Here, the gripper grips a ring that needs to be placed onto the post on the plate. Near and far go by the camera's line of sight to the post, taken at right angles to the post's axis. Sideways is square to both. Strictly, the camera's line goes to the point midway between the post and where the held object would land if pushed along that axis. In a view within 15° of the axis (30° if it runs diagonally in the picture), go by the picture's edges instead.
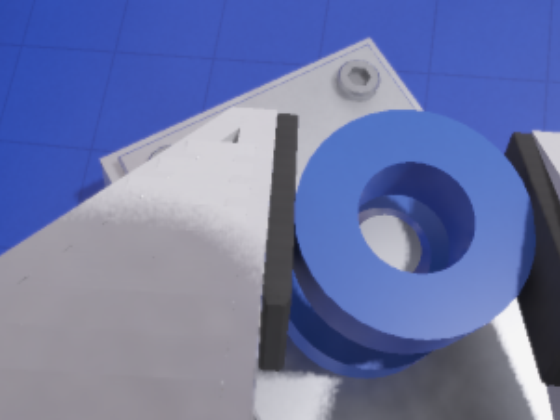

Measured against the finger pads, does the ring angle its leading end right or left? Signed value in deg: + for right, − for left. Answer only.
-1
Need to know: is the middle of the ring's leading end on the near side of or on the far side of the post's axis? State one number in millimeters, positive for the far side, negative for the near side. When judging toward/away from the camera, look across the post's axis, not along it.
0.5
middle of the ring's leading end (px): [397, 243]
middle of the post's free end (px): [386, 247]
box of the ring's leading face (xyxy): [289, 147, 503, 353]
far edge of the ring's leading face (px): [446, 163]
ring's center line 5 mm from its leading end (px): [409, 226]
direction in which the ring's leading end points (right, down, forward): [-0.11, 0.39, 0.92]
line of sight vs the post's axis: 22°
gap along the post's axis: 1.2 mm
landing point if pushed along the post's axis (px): [395, 247]
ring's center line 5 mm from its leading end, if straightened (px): [408, 226]
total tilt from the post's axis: 1°
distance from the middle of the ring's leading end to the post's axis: 0.9 mm
